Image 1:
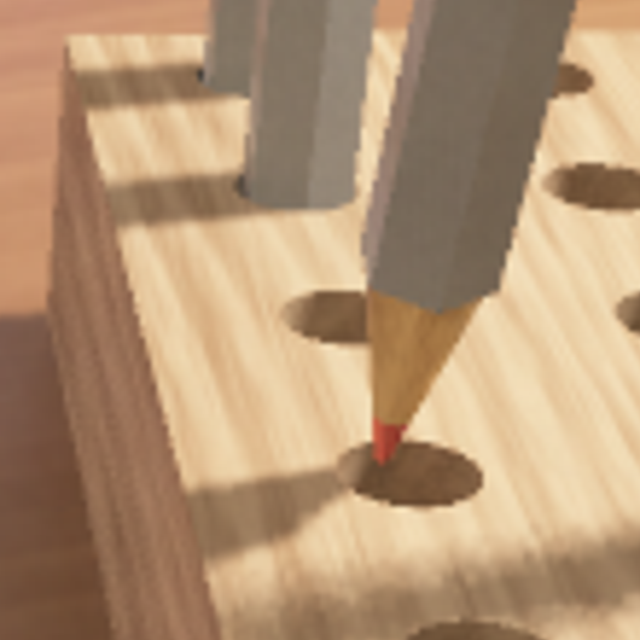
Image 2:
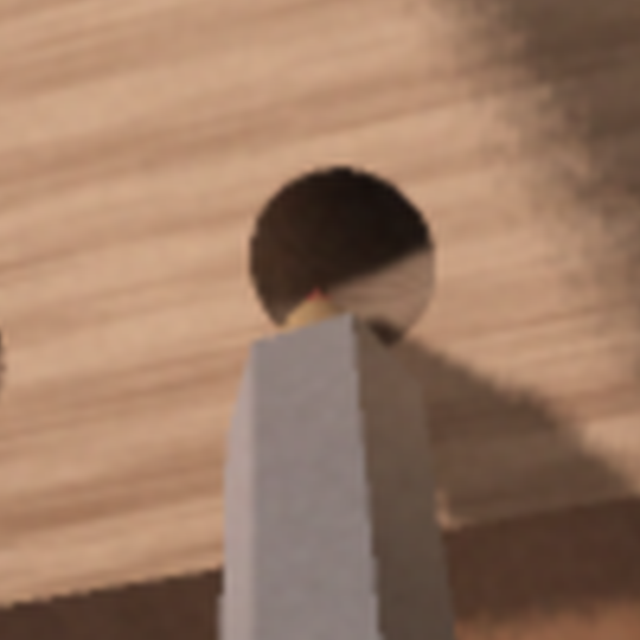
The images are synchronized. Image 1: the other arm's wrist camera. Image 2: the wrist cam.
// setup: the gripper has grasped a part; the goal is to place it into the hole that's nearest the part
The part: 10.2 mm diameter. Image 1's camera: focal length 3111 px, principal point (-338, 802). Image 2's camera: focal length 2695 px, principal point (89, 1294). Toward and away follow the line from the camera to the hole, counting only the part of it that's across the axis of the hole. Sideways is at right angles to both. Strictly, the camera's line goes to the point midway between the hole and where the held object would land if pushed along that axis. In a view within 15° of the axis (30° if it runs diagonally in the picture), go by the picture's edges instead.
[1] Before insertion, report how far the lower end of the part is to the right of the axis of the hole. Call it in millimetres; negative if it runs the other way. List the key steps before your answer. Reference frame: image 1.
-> Leading end at (381, 457), hole at (409, 473)
Gap along the axis ≈ 0.3 mm
Pushed straight in, it lands at (381, 461)
Its miss has a component of 29.0 px to the left
Scale that way ≈ 14.2 px/mm
Offset = 29.0 / 14.2 = 2.0 mm
Answer: -2.0
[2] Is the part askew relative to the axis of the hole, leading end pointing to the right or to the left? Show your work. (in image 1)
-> Leading end at (381, 457)
30 mm back along its center line: (467, 109)
If it were straight, that would be at (435, 57)
The difference has a component of 39.0 px to the right
At about 15.51 px/mm, that's 39.0 / 15.51 = 2.5 mm
Its back end leans asin(2.5 / 30) = 5° that way, so its leading end points to the left
Answer: Left
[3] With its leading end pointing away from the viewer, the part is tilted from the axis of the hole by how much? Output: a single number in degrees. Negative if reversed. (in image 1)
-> 13
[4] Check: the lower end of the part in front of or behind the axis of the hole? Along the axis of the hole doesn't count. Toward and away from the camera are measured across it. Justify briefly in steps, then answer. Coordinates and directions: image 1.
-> Image 1: leading end at (381, 457), hole at (409, 473)
Image 2: leading end at (316, 301), hole at (342, 264)
Let g be the gap along the axis, d the offset away from image 1's camera, and s the offset to the right in image 1
s ≈ -2.0 mm
In image 1 it looks 0.9 mm out along the axis: 0.89 g + 0.45 d = 0.9
In image 2 it looks -0.3 mm across the axis (right is positive): -0.89 d - 0.45 s = -0.3
Solving: g = 0.3 mm, d = 1.3 mm
Answer: Behind
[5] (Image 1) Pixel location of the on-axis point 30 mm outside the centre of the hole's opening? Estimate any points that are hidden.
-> (465, 71)
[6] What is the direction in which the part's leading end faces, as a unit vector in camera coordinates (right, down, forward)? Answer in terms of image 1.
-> [-0.02, 0.68, 0.74]
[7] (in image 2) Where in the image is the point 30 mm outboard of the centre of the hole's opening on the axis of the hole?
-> (216, 516)
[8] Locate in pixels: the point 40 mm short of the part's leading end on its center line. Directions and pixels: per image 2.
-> (332, 594)
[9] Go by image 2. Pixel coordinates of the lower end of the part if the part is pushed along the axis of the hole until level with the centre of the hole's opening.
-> (317, 299)
